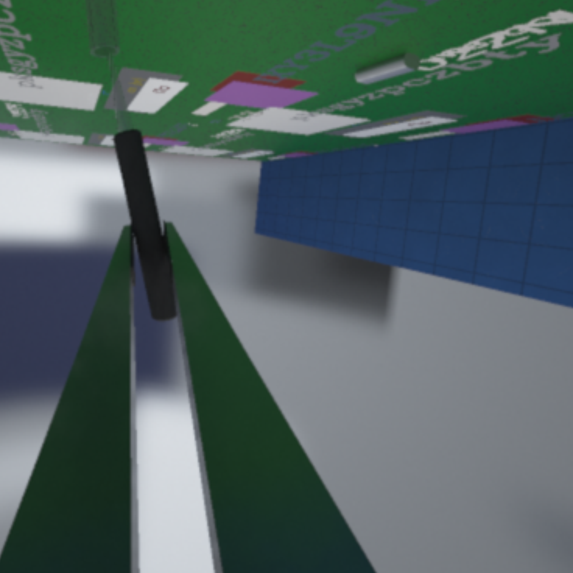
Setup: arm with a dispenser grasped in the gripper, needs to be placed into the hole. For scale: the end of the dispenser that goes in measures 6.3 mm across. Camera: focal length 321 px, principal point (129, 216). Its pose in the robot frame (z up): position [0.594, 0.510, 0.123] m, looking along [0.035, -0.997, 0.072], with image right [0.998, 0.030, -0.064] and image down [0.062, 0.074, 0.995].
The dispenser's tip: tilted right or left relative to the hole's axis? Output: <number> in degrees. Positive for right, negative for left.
-7.1
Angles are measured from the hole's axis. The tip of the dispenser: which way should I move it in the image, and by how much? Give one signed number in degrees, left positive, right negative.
-7.1°
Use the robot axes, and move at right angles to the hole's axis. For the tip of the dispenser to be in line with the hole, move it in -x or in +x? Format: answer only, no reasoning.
-x
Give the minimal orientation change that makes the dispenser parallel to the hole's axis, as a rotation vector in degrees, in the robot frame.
[3, -7, -1]
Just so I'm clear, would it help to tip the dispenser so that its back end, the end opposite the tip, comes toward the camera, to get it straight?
No
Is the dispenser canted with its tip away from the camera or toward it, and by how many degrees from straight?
Tip away from the camera, 3.1°
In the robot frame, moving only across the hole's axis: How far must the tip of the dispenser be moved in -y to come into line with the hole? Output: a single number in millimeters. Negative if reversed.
7.4
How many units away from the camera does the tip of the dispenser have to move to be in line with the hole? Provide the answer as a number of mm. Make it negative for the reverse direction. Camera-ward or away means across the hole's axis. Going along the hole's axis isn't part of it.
7.4
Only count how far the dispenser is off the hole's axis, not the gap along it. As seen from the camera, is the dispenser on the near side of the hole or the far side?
near
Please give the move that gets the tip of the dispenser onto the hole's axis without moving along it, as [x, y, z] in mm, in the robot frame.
[-1.6, -7.4, 0.0]
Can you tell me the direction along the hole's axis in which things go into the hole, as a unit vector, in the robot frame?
[-0.15, 0.03, -0.99]
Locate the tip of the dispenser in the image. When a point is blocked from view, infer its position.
(109, 53)
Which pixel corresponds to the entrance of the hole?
(105, 51)
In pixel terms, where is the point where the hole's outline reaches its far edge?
(105, 55)
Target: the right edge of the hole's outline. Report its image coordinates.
(116, 50)
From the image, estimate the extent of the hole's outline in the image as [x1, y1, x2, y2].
[94, 46, 116, 55]
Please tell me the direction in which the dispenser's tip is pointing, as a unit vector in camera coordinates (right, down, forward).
[-0.21, -0.98, -0.05]
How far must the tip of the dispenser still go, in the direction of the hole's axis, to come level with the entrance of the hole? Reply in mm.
3.9 mm
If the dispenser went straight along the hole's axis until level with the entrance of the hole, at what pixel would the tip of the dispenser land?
(108, 43)
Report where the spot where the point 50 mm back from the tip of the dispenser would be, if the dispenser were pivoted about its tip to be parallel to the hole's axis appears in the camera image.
(121, 186)
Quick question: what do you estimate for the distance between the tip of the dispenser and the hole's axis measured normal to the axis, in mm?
7.6 mm
